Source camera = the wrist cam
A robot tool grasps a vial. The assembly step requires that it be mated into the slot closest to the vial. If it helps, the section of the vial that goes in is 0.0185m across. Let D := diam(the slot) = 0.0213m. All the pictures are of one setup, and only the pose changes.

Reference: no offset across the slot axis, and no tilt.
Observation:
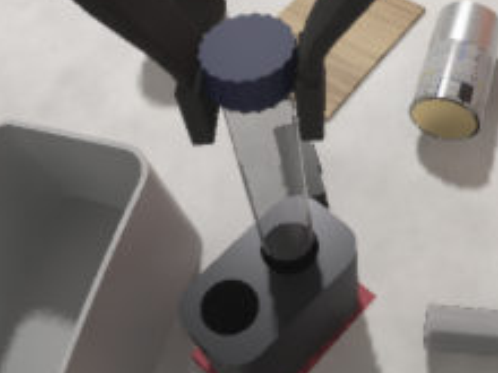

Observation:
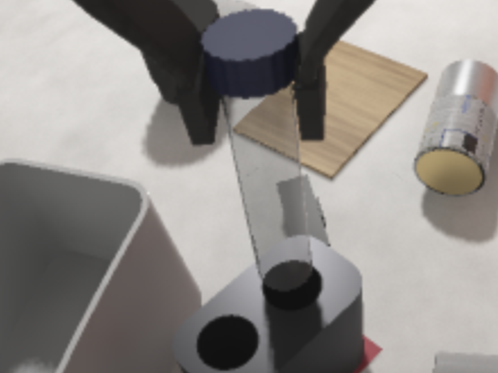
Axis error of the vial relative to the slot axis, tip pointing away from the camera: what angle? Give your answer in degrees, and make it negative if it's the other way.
0

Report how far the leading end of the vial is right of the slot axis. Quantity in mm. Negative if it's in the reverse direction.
-1.3

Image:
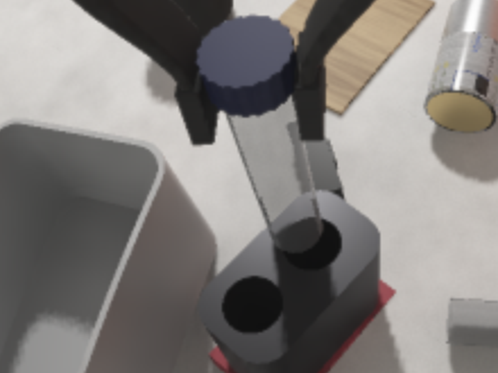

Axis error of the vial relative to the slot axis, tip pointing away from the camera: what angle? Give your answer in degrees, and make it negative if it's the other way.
2

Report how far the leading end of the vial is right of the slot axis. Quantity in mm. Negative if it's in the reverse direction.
-4.5

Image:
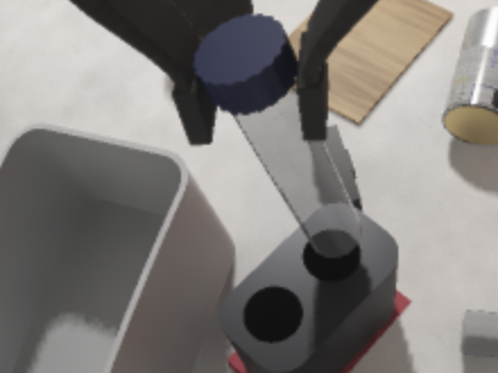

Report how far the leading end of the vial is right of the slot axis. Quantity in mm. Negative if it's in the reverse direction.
2.5
